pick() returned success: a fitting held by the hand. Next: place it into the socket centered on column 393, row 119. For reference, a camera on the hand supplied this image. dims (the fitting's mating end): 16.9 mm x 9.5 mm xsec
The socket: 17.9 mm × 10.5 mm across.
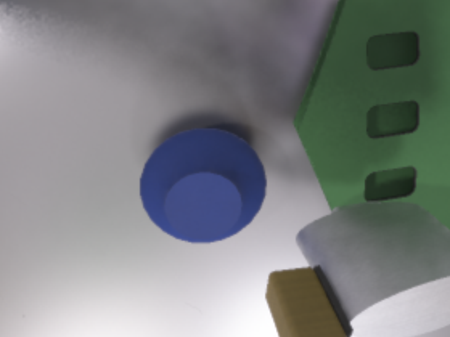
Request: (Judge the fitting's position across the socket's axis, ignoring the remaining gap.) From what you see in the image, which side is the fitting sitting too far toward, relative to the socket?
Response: The left
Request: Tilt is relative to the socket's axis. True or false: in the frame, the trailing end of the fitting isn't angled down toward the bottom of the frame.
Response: False
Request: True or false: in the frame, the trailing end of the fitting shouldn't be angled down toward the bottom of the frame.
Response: True
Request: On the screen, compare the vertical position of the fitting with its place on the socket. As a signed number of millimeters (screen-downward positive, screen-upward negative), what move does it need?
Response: -27.8 mm
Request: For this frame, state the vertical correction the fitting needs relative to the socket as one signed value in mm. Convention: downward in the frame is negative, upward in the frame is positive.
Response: +27.8 mm
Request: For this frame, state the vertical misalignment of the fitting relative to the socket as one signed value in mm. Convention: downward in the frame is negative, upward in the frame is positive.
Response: -27.8 mm
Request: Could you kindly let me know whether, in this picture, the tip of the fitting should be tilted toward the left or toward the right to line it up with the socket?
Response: The tip should be tilted toward the right.
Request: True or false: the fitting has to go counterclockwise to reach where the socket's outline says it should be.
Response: True.
